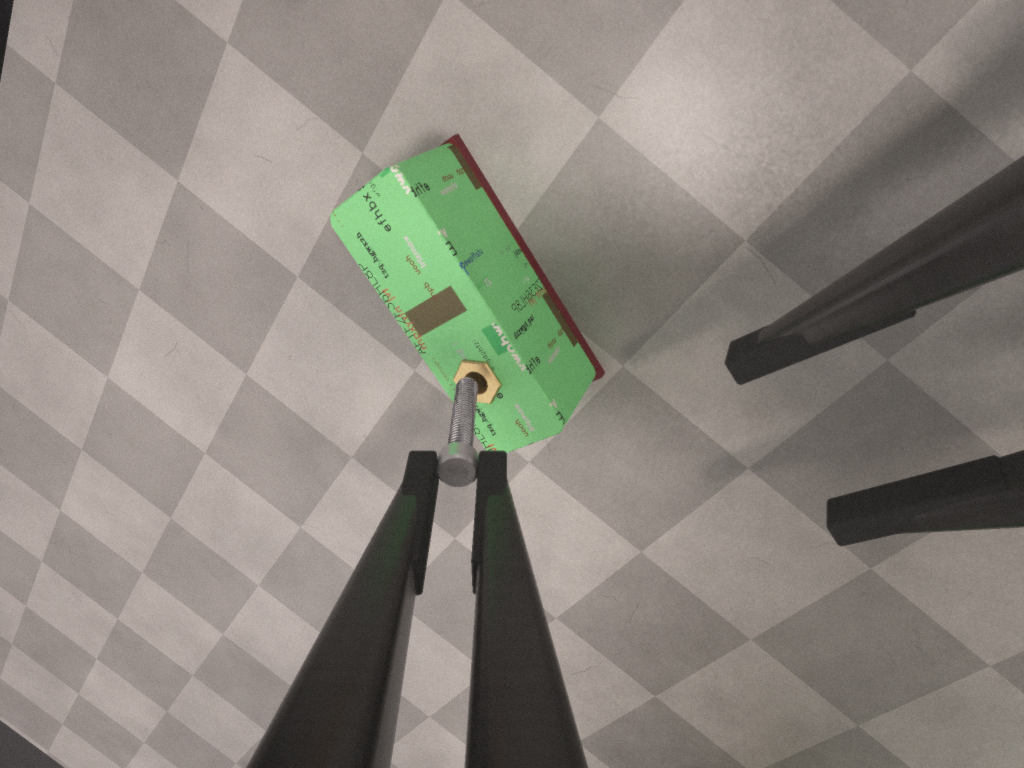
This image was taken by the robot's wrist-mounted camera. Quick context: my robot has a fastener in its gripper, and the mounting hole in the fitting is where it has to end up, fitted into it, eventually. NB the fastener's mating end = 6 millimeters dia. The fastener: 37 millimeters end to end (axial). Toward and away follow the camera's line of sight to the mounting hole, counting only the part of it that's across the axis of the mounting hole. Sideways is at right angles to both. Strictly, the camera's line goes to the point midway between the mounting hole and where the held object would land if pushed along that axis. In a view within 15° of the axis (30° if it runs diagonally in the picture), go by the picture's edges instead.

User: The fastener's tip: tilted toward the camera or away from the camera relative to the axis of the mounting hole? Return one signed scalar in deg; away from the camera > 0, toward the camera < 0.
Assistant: 14
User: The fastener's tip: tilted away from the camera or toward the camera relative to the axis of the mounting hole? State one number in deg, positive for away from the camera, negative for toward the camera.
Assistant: 14
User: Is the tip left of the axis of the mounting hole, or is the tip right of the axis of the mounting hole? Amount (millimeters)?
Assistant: Left, 1 mm
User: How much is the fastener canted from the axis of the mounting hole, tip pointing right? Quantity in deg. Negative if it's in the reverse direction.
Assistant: -18
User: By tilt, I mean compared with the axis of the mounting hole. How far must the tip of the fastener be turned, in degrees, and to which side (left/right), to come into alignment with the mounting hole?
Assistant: 18 degrees, right
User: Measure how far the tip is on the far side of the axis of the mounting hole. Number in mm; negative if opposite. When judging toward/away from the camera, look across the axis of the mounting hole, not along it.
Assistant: -2
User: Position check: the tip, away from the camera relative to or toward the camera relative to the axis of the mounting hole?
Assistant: Toward
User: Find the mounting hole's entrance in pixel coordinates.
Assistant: x=475, y=383
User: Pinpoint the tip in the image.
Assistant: x=467, y=386
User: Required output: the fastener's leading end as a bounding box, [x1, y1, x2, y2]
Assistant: [456, 376, 477, 395]
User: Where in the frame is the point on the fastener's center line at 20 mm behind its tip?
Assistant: x=462, y=428
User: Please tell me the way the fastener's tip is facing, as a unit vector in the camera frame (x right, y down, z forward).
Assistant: [0.00, -0.51, 0.86]
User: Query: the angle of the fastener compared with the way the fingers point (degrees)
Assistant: 0°
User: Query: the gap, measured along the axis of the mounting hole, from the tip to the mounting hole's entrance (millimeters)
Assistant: 5 mm
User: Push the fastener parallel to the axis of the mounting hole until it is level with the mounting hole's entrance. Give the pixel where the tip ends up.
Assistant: x=475, y=376
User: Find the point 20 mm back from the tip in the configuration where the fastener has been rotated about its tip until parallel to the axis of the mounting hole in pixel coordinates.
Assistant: x=430, y=425
